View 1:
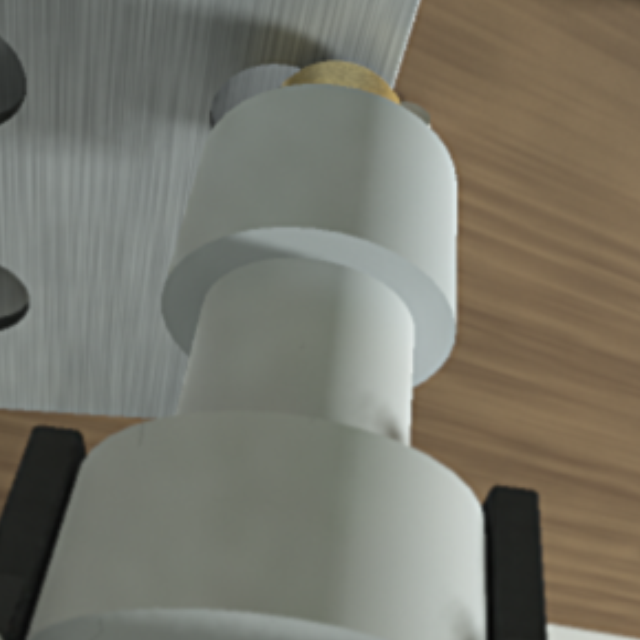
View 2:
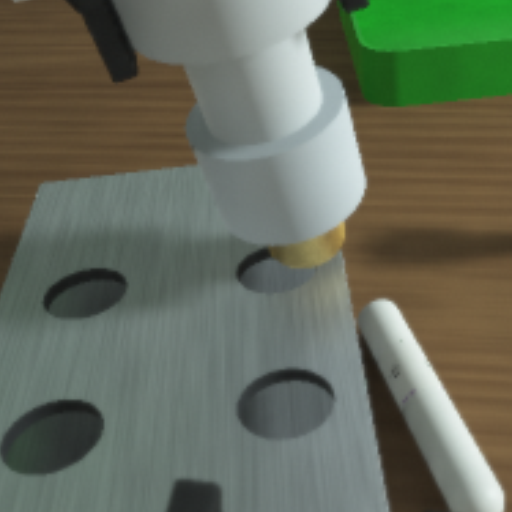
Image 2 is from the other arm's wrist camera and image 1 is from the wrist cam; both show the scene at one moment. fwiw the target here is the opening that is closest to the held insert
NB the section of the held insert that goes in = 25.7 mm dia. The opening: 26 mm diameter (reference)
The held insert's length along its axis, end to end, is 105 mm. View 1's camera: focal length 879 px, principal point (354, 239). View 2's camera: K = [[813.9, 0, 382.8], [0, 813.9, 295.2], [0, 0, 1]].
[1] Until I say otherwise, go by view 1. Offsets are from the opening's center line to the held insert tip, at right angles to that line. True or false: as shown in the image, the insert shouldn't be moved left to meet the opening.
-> False
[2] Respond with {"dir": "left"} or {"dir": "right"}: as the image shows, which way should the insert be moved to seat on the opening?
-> {"dir": "left"}
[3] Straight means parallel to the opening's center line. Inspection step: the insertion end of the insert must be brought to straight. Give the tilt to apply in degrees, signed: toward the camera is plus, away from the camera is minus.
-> -5°
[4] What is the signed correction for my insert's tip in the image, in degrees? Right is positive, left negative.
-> -10°
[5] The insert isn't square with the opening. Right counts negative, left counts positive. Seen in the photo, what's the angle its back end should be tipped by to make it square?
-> -10°
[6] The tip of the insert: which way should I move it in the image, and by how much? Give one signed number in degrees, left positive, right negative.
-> 10°
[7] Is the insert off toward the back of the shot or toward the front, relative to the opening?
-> Toward the front
